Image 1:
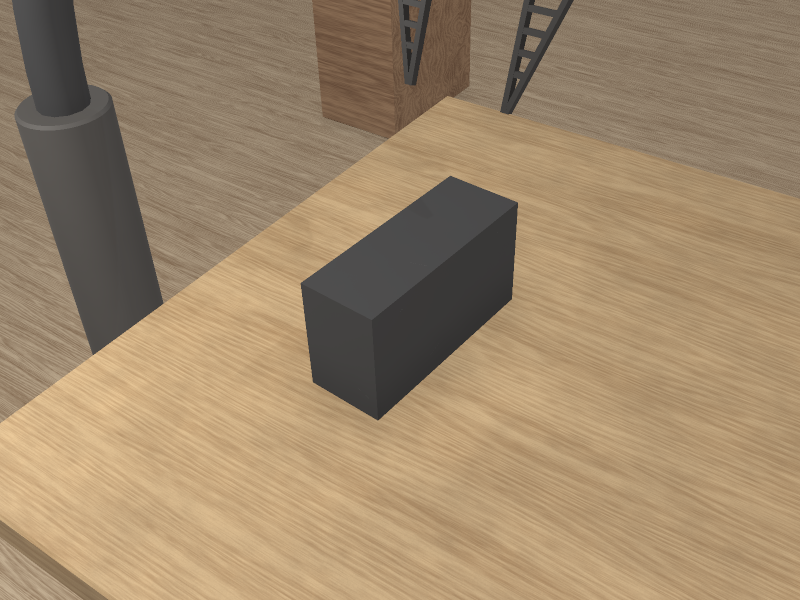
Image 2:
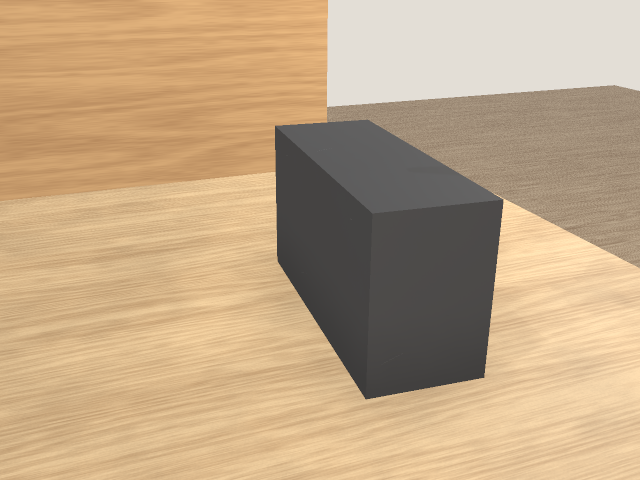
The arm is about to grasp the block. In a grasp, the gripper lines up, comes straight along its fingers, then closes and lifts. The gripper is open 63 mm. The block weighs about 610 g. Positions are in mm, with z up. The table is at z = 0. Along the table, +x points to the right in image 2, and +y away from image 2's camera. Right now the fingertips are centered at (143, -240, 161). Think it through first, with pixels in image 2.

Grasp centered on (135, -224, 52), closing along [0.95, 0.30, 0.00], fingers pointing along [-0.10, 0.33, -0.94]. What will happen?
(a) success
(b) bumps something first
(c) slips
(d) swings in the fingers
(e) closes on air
Open fingertips: (319, 244) and (447, 229)
Their height above the table: 52 mm
Way in: clear.
The fingers overlap it by 34 mm from their tips.
Width at the pads: 55 mm
Once gripped, the pads press on it head-on.
Weight: about 610 g
Center of mass: (367, 236)
The pads can hold that.
Answer: a
